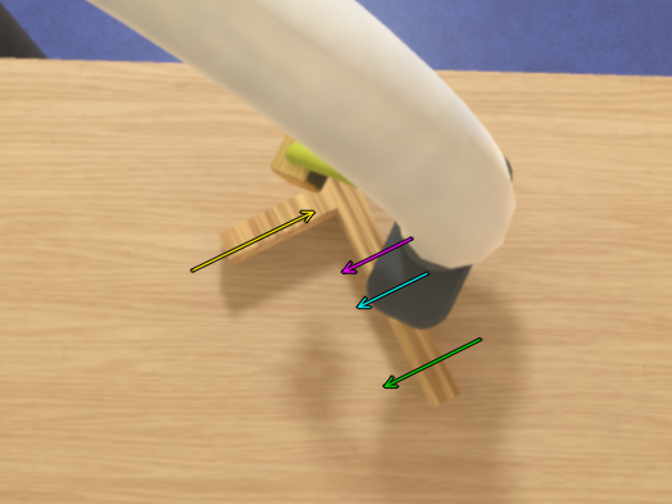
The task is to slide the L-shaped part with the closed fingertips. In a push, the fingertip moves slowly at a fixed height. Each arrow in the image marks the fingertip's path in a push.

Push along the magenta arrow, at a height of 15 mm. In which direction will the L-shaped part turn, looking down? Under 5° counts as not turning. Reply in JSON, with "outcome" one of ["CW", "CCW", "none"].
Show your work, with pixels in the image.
The push goes from (411, 238) to (343, 271).
In the image, it goes mostly left.
The center of mass is at (354, 267).
The push's line passes through the center of mass.
Pushing left, through the center of mass, slides it with almost no turn.
Answer: {"outcome": "none"}
